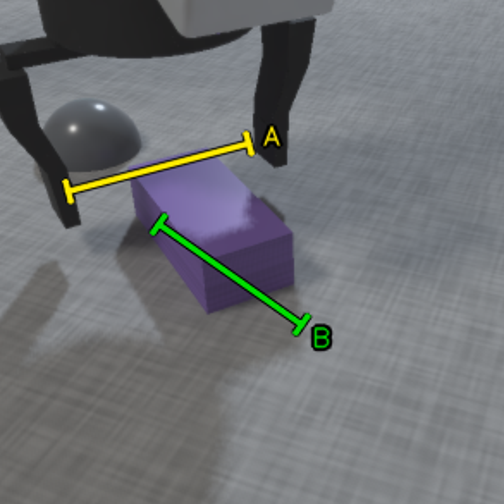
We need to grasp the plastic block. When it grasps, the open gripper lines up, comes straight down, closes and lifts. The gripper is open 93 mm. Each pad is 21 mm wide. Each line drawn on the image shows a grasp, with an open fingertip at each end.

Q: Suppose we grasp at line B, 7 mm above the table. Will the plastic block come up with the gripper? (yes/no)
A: no
